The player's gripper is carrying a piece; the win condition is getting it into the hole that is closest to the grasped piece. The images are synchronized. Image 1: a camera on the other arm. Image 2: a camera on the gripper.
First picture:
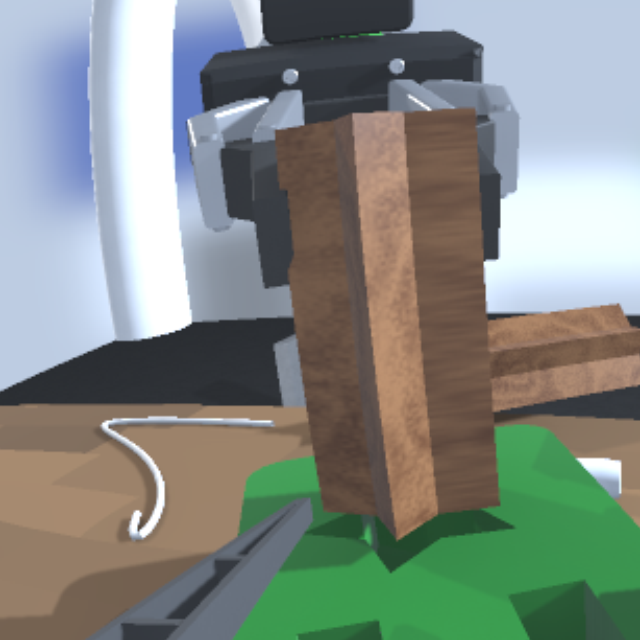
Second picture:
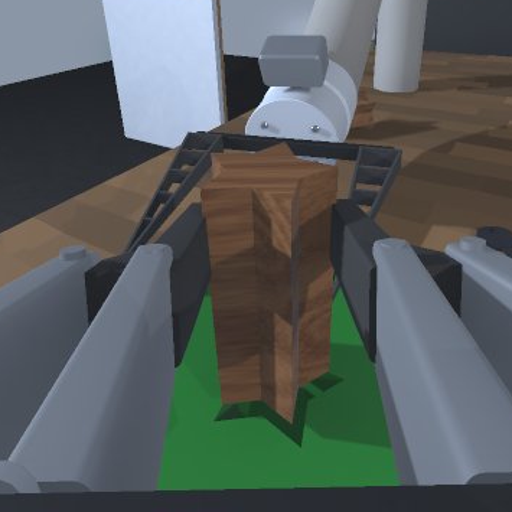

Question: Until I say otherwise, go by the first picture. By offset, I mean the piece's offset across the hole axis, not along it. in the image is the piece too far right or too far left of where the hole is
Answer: too far right
